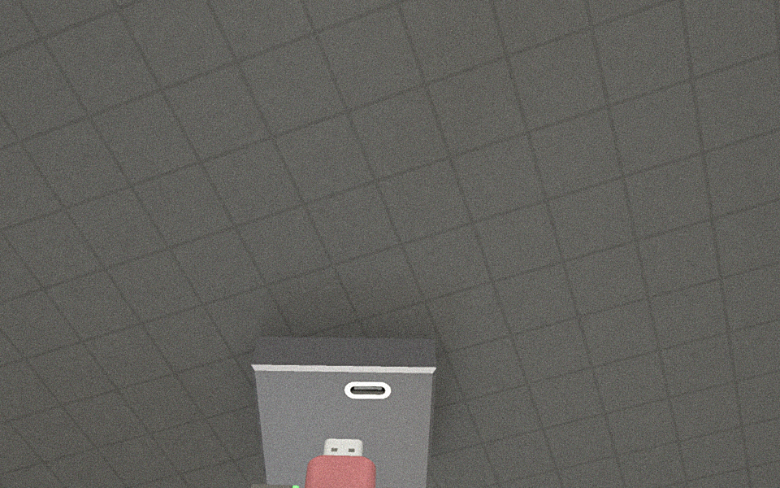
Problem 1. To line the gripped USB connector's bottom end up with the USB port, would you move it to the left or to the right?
right

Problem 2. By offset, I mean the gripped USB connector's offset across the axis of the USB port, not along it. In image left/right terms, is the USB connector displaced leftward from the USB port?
Yes

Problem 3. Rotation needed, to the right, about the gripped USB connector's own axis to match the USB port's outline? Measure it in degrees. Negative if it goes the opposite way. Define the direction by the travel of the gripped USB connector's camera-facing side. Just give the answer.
-1

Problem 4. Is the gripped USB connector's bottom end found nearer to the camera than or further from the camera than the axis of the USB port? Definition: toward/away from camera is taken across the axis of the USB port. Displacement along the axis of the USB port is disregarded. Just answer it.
nearer

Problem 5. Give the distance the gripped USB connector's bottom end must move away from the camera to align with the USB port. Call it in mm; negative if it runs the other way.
1.3

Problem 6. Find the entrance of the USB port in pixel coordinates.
(367, 390)

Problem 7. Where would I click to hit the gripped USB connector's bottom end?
(343, 442)

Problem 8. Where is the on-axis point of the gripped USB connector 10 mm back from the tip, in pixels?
(340, 479)

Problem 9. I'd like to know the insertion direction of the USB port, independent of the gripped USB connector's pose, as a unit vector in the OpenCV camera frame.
[0.01, -0.51, 0.86]

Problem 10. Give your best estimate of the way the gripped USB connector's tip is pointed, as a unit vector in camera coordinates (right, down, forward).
[0.01, -0.51, 0.86]

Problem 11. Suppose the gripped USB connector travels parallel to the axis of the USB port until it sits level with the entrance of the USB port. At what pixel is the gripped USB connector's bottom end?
(348, 385)

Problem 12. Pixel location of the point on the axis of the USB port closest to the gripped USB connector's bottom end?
(365, 447)

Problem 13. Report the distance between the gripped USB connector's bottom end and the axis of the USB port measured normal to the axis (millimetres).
4.8 mm
